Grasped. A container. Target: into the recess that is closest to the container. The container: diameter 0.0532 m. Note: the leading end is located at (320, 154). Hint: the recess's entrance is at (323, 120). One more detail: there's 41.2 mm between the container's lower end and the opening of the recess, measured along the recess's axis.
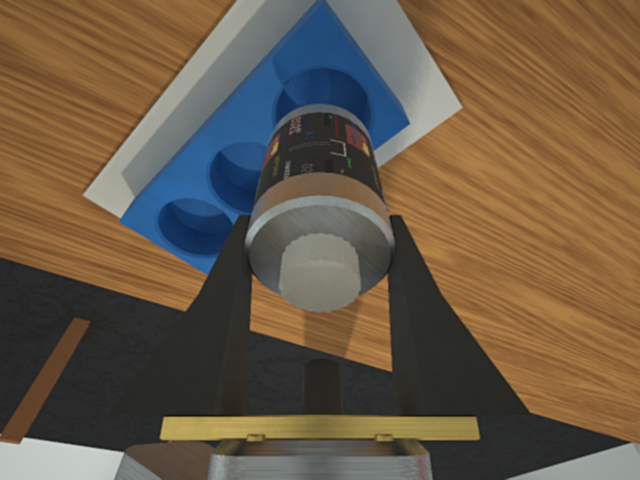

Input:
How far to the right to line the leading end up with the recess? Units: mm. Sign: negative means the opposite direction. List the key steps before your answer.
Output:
Leading end at (320, 154), recess at (323, 120)
Gap along the axis ≈ 41.2 mm
Pushed straight in, it lands at (320, 120)
Its miss has a component of 3.2 px to the left
Scale that way ≈ 1.66 px/mm
Offset = 3.2 / 1.66 = 1.9 mm
Final answer: 1.9
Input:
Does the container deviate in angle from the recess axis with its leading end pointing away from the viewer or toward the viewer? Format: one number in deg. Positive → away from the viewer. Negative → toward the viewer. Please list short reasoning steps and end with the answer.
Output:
If it were straight, the container would be seen about 28° from end-on
It's seen about 29° from end-on
Its back end leans 29 - 28 = 1° away from the viewer, so its leading end points toward the viewer
Final answer: -1
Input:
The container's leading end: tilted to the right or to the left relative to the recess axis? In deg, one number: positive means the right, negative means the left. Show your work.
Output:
Leading end at (320, 154)
50 mm back along its center line: (320, 215)
If it were straight, that would be at (320, 214)
The difference has a component of 0.0 px to the left
At about 2.47 px/mm, that's 0.0 / 2.47 = 0.0 mm
Its back end leans asin(0.0 / 50) = 0° that way
Final answer: 0
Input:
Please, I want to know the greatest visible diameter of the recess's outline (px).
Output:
97
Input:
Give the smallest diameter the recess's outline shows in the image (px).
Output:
94
